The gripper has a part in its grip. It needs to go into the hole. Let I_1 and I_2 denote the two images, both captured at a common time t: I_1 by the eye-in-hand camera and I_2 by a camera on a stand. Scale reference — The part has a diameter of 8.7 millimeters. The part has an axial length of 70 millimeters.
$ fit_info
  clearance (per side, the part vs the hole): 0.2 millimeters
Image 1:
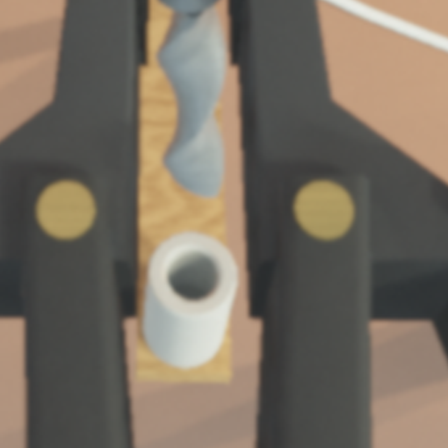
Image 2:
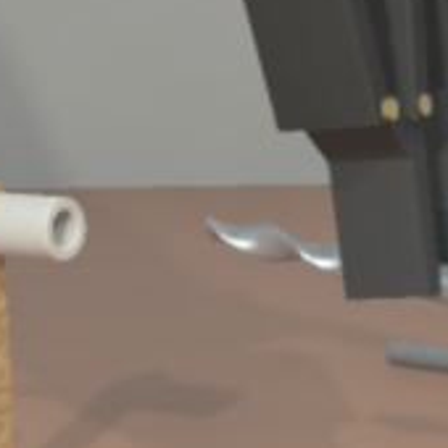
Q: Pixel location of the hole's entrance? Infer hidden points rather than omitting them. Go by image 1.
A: [192, 273]
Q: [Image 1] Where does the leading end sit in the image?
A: [193, 179]
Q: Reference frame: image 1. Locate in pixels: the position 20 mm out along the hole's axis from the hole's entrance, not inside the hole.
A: [200, 225]
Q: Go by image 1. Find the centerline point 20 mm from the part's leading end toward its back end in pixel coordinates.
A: [191, 90]
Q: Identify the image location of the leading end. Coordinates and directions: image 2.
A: [213, 229]
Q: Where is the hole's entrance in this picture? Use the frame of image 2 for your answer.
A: [66, 229]
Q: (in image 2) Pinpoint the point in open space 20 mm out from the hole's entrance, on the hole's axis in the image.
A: [132, 235]
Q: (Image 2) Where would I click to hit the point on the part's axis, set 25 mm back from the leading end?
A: [305, 251]
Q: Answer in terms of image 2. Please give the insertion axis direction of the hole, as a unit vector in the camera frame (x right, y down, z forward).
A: [-0.87, -0.12, 0.48]
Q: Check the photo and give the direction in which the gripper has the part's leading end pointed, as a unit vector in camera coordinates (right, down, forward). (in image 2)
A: [-0.89, -0.24, 0.38]
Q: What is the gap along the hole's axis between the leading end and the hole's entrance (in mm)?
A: 42
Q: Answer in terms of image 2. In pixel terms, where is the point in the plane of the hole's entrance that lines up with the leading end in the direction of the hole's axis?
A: [72, 217]
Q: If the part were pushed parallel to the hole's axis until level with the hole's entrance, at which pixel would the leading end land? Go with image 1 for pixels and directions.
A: [177, 287]
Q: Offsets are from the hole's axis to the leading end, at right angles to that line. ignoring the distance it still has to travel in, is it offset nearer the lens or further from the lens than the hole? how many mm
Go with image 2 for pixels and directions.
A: further from the lens, 2 mm
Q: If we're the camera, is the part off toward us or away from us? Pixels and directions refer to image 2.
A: away from us
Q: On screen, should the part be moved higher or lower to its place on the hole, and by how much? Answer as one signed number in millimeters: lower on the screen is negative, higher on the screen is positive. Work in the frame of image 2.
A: -3 mm
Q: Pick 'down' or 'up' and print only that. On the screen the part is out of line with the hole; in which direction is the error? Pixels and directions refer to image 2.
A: up
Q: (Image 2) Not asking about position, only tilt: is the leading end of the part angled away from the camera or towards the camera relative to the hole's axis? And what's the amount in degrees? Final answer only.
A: 5.3° towards
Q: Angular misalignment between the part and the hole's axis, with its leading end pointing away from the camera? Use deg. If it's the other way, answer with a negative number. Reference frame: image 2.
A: -5.3
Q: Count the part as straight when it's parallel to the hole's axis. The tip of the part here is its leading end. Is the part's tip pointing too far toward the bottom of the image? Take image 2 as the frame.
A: No
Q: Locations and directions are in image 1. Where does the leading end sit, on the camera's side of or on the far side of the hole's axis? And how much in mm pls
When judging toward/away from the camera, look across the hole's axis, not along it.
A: 3 mm to the camera's side
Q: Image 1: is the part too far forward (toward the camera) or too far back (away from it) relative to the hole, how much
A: too far forward, 3 mm
